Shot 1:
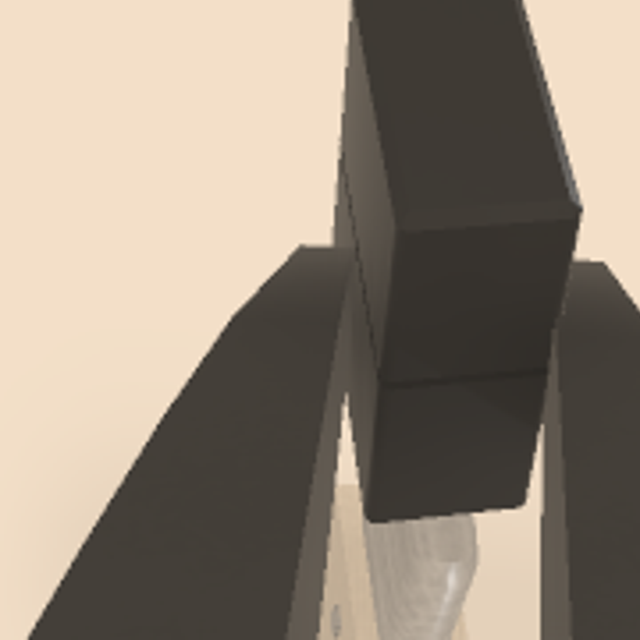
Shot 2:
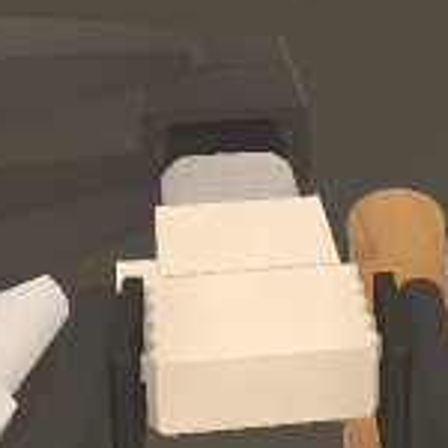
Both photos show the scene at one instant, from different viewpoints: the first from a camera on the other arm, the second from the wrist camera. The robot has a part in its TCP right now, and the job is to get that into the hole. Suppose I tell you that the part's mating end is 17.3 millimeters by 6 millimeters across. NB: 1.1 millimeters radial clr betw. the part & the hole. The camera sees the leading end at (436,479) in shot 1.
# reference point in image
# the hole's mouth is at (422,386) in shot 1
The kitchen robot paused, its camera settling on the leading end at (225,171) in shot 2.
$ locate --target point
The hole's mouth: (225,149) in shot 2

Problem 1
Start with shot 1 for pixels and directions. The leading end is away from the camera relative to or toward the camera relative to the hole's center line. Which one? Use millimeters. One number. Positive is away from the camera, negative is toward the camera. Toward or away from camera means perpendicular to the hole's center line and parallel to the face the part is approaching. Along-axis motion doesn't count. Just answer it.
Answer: 0
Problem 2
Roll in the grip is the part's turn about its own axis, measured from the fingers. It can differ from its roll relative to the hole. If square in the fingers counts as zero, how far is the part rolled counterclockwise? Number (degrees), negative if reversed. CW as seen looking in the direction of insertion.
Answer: -0.6
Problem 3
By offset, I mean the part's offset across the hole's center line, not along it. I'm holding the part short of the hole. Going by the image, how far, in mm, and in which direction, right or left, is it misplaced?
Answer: 2 mm, right
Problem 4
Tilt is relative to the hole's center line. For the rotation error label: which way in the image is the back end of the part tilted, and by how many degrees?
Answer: Left, 5.9°
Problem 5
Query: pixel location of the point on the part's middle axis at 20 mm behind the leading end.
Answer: (395,606)
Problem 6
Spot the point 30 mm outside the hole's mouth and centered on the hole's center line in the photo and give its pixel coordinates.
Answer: (396,590)
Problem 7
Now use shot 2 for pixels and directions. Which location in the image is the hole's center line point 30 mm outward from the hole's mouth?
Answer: (243,248)
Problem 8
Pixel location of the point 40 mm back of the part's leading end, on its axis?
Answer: (262,366)
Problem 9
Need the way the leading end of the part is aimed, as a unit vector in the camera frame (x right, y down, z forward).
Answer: [-0.13, -0.33, 0.94]
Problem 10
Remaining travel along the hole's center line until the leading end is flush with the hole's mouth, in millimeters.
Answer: 12 mm
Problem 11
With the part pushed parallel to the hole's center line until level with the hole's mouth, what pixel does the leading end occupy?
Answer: (219,136)
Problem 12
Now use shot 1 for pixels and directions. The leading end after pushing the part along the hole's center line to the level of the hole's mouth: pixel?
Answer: (448,392)
